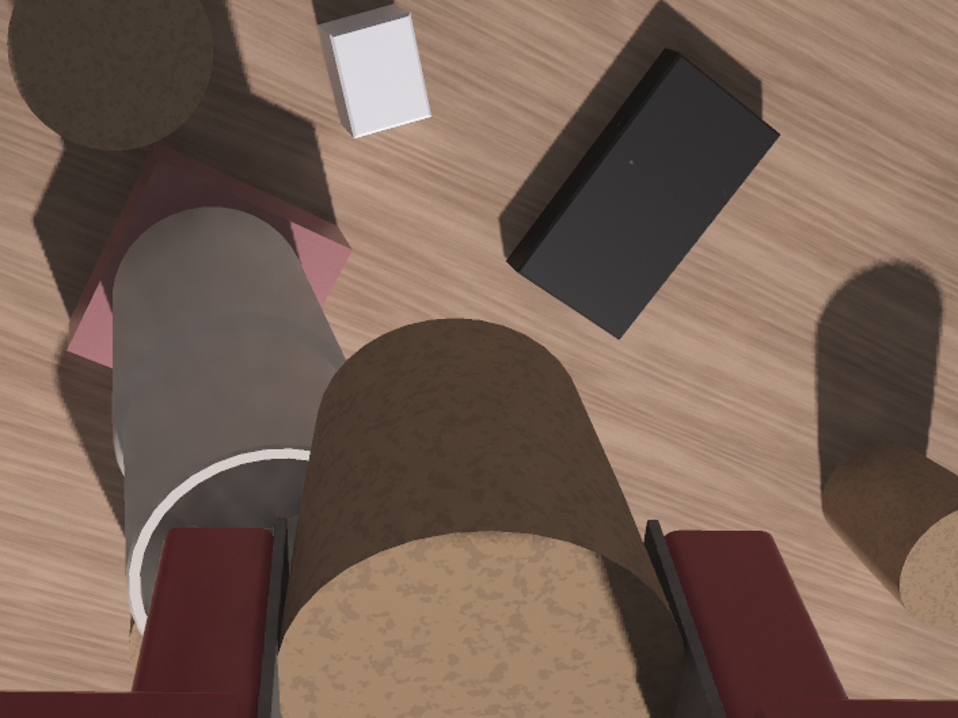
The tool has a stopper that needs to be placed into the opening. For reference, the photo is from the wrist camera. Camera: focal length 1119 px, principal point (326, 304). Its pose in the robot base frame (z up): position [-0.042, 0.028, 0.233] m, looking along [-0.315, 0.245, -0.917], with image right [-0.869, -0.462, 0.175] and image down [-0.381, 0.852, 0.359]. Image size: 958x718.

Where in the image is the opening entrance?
(272, 574)
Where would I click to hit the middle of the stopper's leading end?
(448, 432)
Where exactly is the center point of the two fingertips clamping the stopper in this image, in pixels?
(462, 573)
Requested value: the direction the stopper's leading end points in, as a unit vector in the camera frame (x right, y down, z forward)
[0.02, -0.50, 0.86]
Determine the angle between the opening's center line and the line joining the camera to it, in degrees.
35
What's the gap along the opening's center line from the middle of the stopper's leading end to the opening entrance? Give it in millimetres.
10.6 mm
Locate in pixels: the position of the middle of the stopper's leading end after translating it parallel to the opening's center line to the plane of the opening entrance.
(424, 391)
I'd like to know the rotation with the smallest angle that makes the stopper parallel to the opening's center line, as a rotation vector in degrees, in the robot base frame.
[13, -6, 0]
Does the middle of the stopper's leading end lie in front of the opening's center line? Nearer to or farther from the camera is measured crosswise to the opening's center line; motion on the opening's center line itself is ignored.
Yes
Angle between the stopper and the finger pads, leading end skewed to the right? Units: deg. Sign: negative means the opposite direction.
0
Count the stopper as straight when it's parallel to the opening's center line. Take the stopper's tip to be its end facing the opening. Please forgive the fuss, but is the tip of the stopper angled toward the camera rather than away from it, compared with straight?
Yes
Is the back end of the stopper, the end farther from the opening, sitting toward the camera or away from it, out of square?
Away from it
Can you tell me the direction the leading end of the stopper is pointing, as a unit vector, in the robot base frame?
[-0.10, -0.23, -0.97]
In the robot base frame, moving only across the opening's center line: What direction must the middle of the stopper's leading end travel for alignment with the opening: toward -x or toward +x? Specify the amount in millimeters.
5.5 mm +x
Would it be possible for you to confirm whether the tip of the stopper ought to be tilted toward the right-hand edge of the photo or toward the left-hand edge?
It ought to be tilted toward the left-hand edge.
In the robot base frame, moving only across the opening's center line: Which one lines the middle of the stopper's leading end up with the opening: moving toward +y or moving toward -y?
+y
